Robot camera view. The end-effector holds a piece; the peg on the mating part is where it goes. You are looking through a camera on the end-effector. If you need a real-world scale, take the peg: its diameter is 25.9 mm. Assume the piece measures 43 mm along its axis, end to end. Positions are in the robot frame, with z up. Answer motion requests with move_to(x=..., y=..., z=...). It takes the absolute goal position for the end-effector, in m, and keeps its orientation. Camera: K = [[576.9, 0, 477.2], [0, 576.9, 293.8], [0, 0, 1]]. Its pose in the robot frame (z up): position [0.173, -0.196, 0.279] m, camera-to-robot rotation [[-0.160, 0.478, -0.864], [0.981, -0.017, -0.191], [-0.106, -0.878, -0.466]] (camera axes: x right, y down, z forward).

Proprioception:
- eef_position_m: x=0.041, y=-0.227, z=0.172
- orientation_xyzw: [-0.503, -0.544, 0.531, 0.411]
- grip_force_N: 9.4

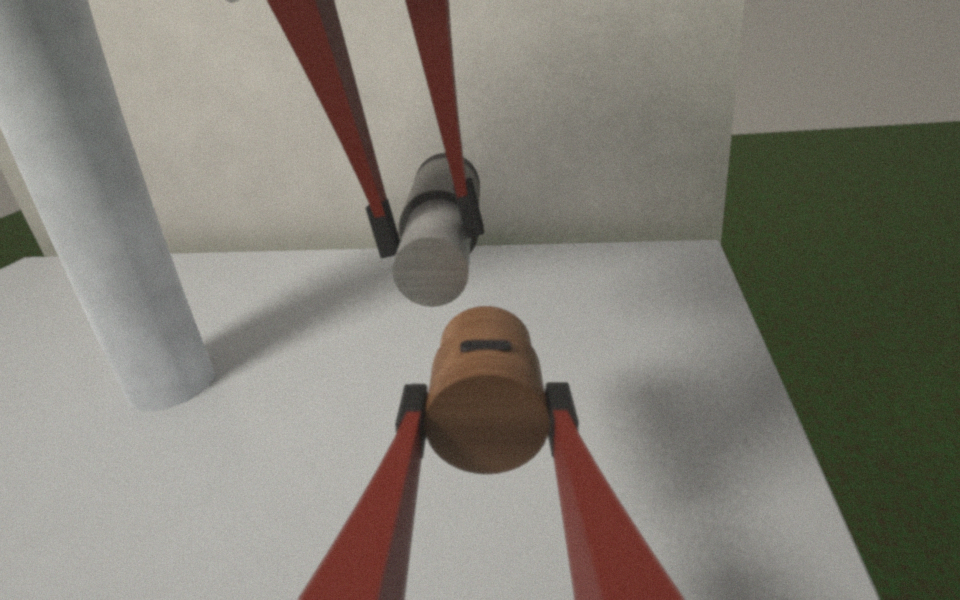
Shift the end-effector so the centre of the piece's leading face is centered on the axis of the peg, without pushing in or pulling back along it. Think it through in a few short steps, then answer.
Now at x=0.041, y=-0.227, z=0.172
Move by x=0.002, y=-0.016, z=0.025
x: 0.041 + 0.002 = 0.043
y: -0.227 - 0.016 = -0.243
z: 0.172 + 0.025 = 0.197
So: move_to(x=0.043, y=-0.243, z=0.197)
